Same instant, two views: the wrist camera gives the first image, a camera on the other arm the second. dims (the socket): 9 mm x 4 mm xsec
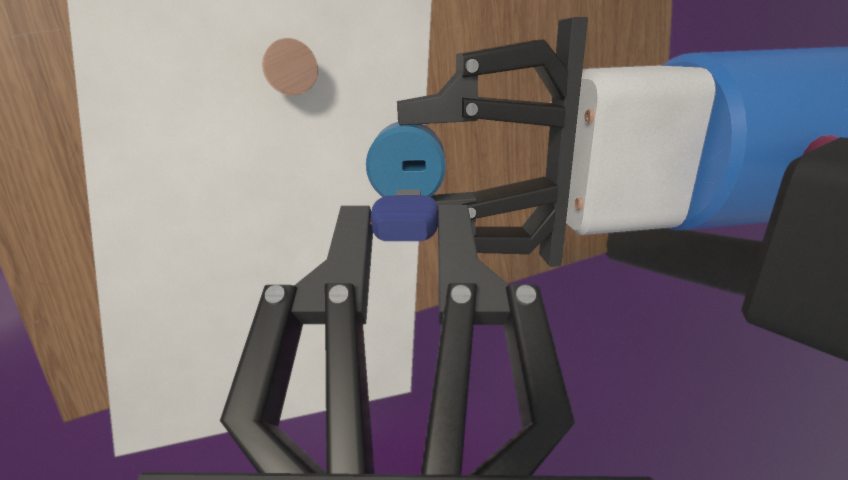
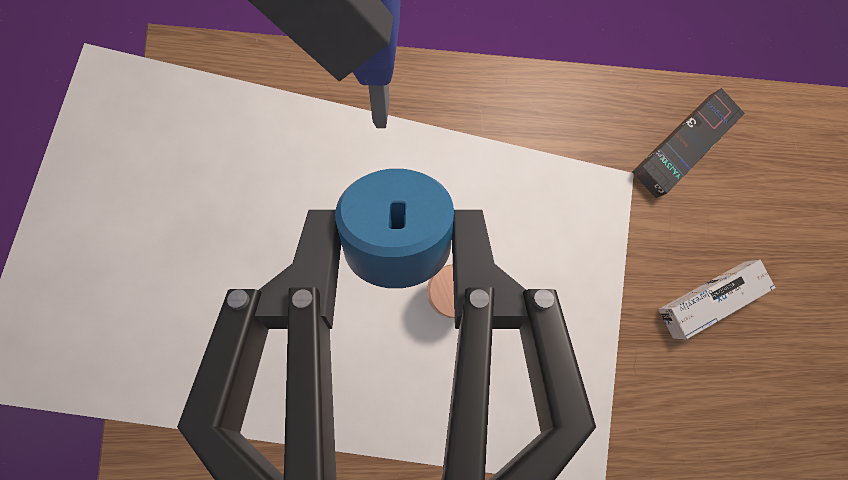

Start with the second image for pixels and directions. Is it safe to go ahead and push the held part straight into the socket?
Not yet. Move the held part 2 mm right and 1 mm to the near side. Then guide it straight in.

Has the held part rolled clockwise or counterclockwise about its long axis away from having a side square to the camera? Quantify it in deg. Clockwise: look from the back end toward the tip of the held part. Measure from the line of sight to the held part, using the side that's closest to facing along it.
Clockwise, 8°
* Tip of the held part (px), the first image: (409, 192)
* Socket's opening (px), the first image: (414, 166)
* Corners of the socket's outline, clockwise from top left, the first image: (402, 161), (425, 160), (425, 170), (402, 171)
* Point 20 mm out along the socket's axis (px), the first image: (411, 180)
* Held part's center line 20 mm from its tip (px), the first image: (405, 213)
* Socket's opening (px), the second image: (396, 214)
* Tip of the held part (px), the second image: (382, 119)
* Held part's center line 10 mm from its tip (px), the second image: (378, 74)
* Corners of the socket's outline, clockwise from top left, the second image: (389, 201), (405, 201), (404, 228), (388, 228)
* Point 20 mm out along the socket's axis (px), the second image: (392, 153)
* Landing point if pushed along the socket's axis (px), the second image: (390, 213)
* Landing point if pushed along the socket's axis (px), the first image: (413, 170)

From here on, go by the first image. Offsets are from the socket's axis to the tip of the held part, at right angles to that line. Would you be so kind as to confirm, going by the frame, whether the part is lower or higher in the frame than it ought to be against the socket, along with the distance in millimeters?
Lower, 2 mm

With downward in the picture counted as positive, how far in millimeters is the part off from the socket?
+2 mm
